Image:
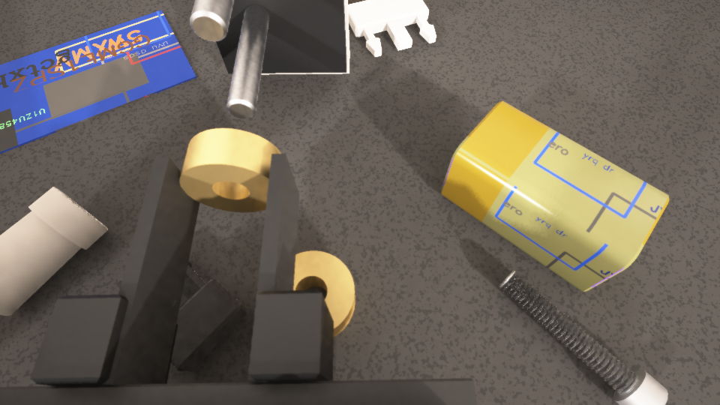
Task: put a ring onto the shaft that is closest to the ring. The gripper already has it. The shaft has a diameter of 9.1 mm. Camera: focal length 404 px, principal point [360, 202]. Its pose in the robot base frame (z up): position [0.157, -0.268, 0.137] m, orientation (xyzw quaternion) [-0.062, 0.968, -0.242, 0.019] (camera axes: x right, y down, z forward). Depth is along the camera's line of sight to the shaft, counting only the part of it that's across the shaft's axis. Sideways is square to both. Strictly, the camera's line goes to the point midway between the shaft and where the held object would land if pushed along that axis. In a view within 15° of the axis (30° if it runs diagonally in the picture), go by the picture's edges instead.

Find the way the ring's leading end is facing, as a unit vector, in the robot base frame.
[0.11, -0.99, 0.00]
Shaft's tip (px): [240, 111]
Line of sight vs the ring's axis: 57°

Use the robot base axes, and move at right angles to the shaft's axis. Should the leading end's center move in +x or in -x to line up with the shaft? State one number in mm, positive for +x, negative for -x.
1
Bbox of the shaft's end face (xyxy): [228, 103, 252, 118]
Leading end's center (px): [237, 156]

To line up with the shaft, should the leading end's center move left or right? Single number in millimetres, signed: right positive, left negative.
-1

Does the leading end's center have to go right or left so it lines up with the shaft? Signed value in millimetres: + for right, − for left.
-1

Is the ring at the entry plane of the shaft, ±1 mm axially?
No
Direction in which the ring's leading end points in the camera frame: [0.01, -0.88, 0.48]

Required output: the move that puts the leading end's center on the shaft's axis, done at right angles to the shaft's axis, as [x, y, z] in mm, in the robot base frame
[1.4, 0.2, -0.2]
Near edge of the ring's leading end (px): [242, 129]
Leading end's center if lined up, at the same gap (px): [233, 157]
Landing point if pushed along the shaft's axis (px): [245, 110]

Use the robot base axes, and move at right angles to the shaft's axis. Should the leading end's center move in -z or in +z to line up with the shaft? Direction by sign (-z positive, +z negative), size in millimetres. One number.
0
